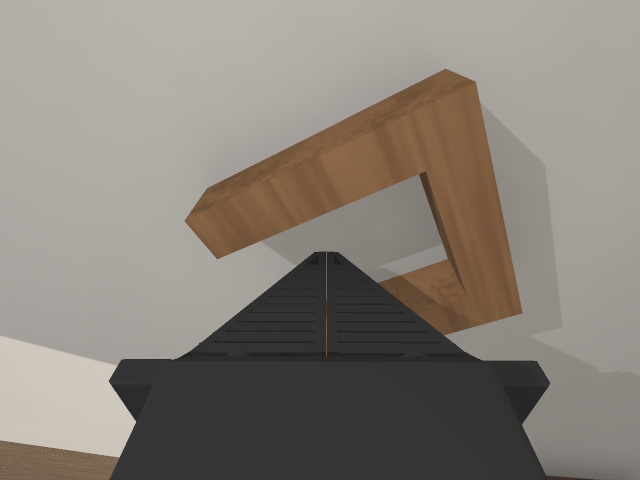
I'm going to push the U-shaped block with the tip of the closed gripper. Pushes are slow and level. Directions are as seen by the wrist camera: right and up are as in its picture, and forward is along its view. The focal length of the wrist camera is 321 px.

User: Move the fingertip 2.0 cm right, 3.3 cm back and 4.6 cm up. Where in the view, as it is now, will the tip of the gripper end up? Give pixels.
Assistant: (408, 89)

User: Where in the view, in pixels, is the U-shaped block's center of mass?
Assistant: (387, 243)

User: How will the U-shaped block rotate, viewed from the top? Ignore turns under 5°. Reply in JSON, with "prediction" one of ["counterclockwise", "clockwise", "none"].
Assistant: {"prediction": "clockwise"}

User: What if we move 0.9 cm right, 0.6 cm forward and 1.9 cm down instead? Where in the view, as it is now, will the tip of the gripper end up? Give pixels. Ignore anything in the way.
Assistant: (349, 315)

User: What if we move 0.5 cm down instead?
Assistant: (326, 280)

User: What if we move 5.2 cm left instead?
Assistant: (178, 265)

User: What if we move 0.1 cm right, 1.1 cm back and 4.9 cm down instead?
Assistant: (329, 422)

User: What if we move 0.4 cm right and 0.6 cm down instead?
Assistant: (337, 282)

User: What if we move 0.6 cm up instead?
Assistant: (327, 247)
